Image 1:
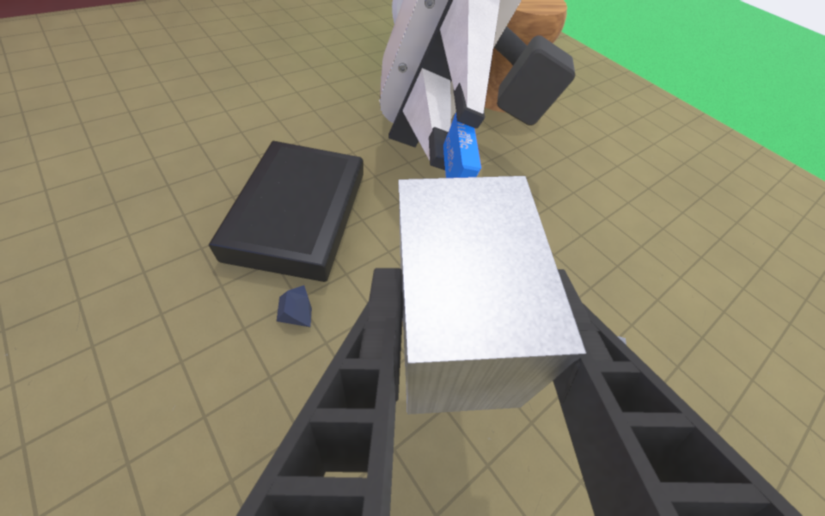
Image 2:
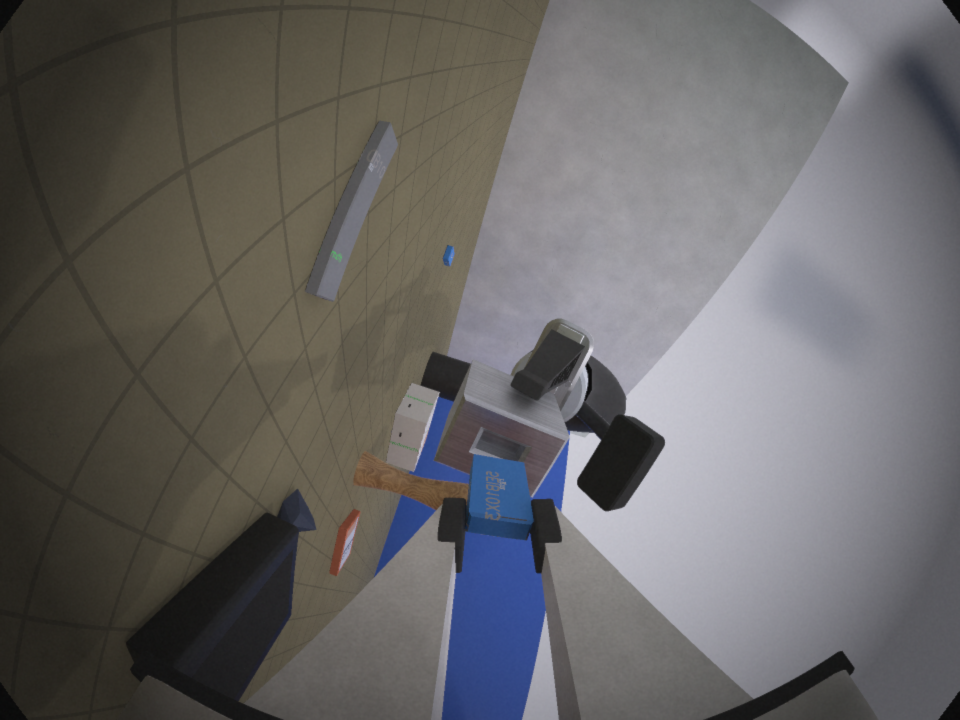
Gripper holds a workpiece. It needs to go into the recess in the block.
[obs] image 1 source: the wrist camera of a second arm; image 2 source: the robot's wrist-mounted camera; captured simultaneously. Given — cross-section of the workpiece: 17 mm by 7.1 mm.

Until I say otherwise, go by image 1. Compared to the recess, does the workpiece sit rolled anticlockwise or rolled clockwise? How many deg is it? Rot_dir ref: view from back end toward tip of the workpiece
12° anticlockwise
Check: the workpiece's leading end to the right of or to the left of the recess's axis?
Right
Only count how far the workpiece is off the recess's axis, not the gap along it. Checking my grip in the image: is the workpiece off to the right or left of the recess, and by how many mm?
Right, 5.8 mm
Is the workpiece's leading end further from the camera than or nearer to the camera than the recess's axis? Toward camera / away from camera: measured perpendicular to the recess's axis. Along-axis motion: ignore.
Further
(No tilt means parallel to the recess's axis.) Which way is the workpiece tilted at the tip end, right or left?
Left
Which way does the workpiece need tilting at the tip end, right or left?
Right
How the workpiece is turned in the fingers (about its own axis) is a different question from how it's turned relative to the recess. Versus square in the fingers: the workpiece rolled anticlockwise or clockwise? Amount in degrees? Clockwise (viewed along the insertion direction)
10° clockwise
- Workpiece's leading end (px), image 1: (463, 184)
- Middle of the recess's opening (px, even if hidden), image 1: (455, 230)
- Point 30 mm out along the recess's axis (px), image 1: (444, 167)
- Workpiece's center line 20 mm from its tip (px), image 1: (459, 149)
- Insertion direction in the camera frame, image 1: [0.06, 0.82, -0.57]
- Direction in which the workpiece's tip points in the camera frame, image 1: [0.01, 0.83, -0.56]
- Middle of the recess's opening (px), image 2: (500, 449)
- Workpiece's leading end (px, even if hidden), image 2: (496, 466)
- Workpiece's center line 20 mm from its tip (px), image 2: (498, 500)
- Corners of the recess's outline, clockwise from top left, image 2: (483, 432), (526, 449), (516, 466), (474, 450)
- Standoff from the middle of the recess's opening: 0.0252 m
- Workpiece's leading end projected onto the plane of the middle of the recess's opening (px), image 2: (497, 432)
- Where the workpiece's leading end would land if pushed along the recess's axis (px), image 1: (474, 237)
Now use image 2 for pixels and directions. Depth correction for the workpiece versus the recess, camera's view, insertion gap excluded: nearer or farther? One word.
farther
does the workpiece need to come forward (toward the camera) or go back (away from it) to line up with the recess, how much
back, 8.3 mm
